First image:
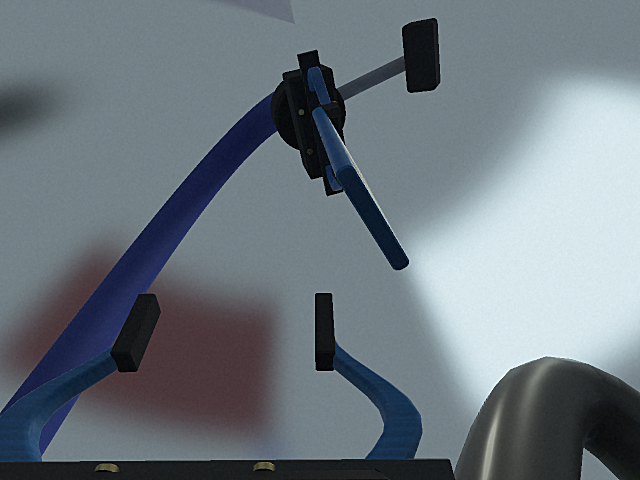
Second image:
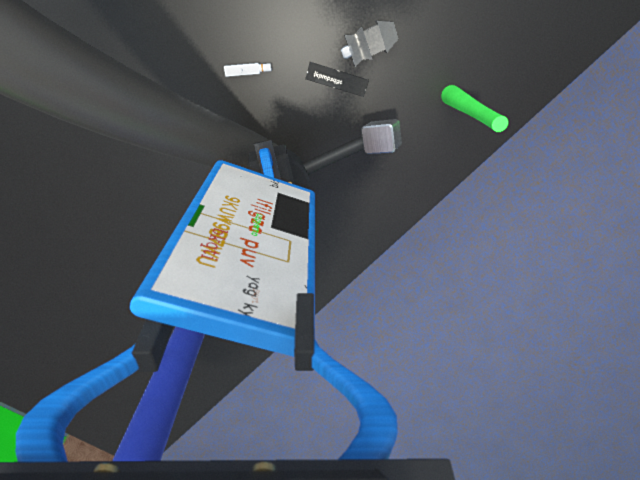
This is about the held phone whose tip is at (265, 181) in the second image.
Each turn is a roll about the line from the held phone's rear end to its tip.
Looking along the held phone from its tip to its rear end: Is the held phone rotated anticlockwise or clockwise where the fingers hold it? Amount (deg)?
19.9° anticlockwise
